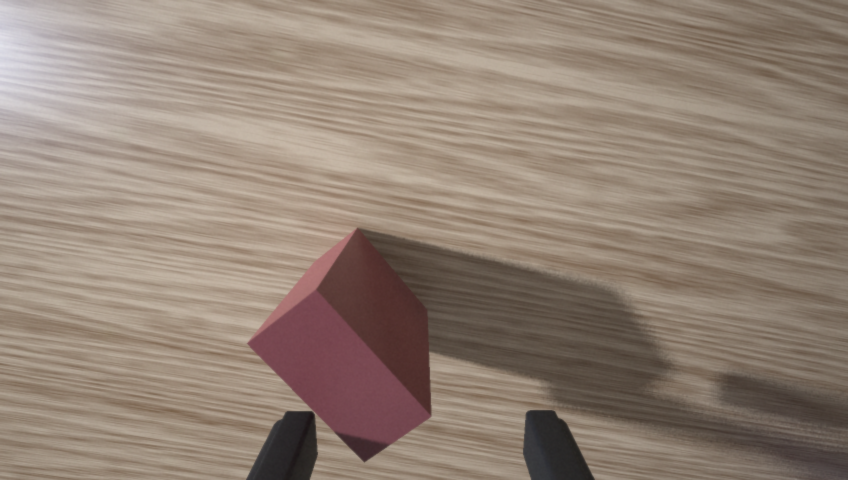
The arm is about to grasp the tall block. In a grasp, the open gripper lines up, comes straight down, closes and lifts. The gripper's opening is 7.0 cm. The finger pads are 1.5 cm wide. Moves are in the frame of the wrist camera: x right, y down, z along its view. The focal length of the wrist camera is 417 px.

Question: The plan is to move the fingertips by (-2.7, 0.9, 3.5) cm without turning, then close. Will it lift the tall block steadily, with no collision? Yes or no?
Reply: No
